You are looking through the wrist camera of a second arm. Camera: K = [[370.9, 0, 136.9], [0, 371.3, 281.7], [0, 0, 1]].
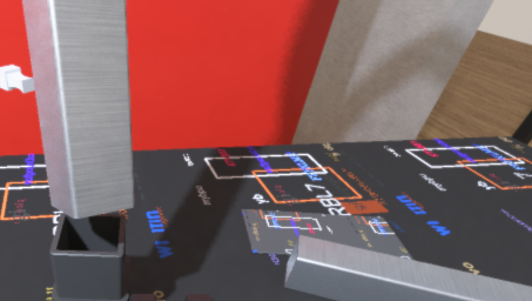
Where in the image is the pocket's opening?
[90, 232]
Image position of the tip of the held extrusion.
[92, 205]
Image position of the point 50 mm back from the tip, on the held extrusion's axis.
[73, 7]
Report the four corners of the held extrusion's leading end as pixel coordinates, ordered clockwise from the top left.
[50, 204], [106, 194], [136, 207], [74, 219]
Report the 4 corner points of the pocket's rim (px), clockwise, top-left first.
[65, 214], [120, 216], [117, 252], [55, 250]
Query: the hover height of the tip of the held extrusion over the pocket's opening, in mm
15.4 mm
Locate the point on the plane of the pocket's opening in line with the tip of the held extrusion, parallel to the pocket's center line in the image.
[94, 245]
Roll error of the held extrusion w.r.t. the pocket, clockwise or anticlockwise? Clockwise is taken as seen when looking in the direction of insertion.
anticlockwise
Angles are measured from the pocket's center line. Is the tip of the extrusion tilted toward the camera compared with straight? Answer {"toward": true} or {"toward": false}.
{"toward": true}
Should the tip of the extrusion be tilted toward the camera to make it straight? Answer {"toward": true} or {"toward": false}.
{"toward": false}
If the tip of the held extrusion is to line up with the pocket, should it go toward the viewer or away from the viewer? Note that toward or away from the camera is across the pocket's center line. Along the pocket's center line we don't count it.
away
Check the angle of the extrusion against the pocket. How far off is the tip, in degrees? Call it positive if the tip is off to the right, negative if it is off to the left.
+2°
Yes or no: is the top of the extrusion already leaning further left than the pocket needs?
yes
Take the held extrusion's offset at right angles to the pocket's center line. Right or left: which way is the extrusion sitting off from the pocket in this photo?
right
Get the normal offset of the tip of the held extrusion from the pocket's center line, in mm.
7.2 mm
